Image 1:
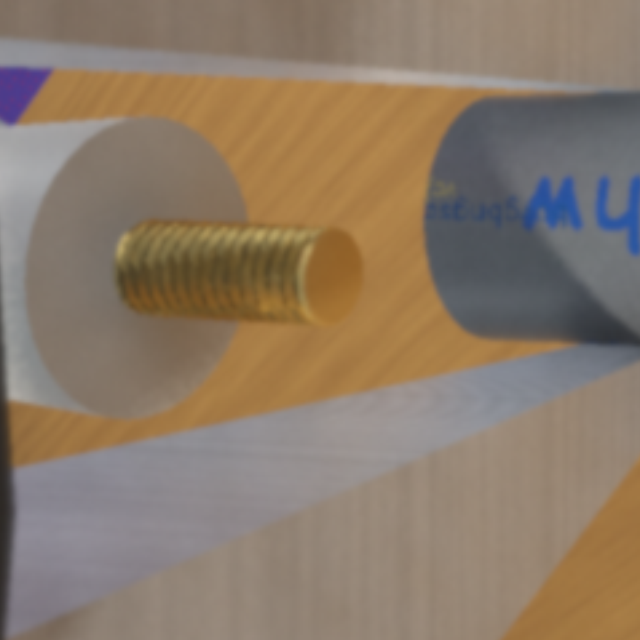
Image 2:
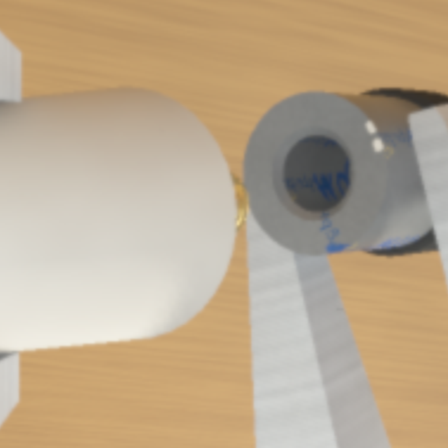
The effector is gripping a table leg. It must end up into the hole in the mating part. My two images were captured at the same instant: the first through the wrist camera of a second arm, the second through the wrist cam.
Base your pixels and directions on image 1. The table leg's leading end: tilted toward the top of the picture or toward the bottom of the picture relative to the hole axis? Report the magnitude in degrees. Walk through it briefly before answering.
Leading end at (334, 276)
30 mm back along its center line: (87, 263)
If it were straight, that would be at (95, 271)
The difference has a component of 7.4 px toward the top of the picture
At about 9.71 px/mm, that's 7.4 / 9.71 = 0.8 mm
Its back end leans asin(0.8 / 30) = 2° that way, so its leading end points toward the bottom of the picture
So: Down, 2 degrees
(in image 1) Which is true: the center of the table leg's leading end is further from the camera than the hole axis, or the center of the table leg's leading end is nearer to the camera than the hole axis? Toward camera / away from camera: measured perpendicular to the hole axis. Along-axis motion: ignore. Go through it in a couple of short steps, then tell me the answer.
Image 1: leading end at (334, 276), hole at (499, 217)
Image 2: leading end at (218, 203), hole at (312, 173)
Let g be the gap along the axis, d the offset away from image 1's camera, and s the offset downward in image 1
s ≈ 6.0 mm
In image 1 it looks 15.5 mm out along the axis: 0.83 g - 0.56 d + 0.01 s = 15.5
In image 2 it looks 3.8 mm across the axis (down is positive): -0.96 d + 0.3 s = 3.8
Solving: g = 17.2 mm, d = -2.1 mm
So: Nearer
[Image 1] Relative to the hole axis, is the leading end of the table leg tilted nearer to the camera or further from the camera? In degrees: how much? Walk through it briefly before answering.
Leading end at (334, 276)
30 mm back along its center line: (87, 263)
If it were straight, that would be at (95, 271)
The difference has a component of 8.2 px nearer to the camera
At about 7.77 px/mm, that's 8.2 / 7.77 = 1.1 mm
Its back end leans asin(1.1 / 30) = 2° that way, so its leading end points further from the camera
So: Further, 2 degrees
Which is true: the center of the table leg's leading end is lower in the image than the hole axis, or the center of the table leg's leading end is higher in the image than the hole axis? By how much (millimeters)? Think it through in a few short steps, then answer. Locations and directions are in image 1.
Leading end at (334, 276), hole at (499, 217)
Gap along the axis ≈ 17.2 mm
Pushed straight in, it lands at (484, 280)
Its miss has a component of 63.4 px toward the bottom of the picture
Scale that way ≈ 10.53 px/mm
Offset = 63.4 / 10.53 = 6.0 mm
So: Lower, 6.0 mm
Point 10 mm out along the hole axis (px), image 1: (412, 216)
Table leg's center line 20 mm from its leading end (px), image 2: (137, 211)
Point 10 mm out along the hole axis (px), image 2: (278, 174)
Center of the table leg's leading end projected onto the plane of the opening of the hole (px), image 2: (282, 200)
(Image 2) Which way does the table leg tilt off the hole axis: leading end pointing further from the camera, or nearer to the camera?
Further
